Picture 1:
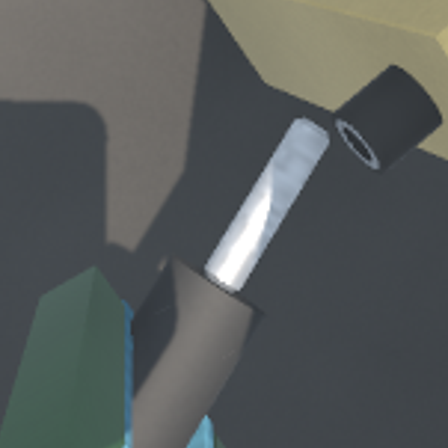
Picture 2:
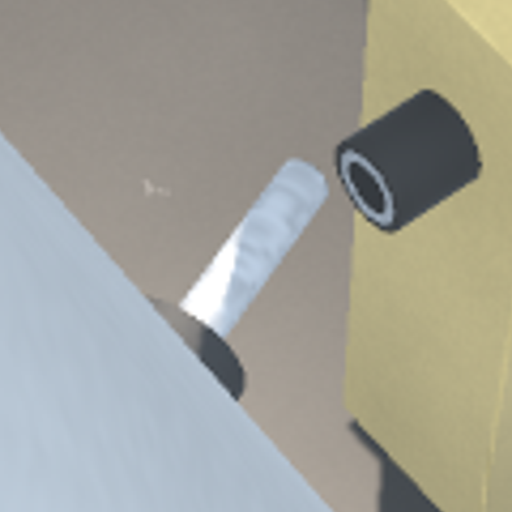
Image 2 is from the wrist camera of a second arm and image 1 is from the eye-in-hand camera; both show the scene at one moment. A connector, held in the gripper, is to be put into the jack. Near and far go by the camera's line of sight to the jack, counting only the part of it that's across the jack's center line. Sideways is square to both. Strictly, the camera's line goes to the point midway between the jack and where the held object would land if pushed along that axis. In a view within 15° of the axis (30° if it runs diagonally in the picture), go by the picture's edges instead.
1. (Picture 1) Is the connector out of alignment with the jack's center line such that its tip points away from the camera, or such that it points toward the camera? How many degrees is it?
Toward, 9 degrees
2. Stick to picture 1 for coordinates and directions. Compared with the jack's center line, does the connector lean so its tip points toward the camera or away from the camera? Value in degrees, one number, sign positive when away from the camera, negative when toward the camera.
-9
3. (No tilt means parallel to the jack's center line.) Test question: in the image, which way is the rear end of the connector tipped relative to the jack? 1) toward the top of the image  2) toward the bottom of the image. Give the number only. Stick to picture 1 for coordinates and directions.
2
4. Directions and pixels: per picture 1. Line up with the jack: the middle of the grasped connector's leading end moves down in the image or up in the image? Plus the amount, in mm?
Down, 4 mm
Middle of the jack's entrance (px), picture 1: (357, 144)
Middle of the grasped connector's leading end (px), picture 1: (315, 125)
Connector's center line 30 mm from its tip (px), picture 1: (152, 392)
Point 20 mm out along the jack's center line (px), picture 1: (202, 275)
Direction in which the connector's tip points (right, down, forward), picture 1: [0.53, -0.84, 0.12]
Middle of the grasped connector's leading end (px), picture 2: (309, 174)
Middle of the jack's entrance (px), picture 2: (367, 187)
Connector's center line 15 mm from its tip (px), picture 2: (204, 319)
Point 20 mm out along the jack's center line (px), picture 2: (152, 327)
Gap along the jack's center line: 2 mm
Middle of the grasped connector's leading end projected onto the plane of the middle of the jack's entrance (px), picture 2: (333, 159)
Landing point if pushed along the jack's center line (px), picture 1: (332, 111)
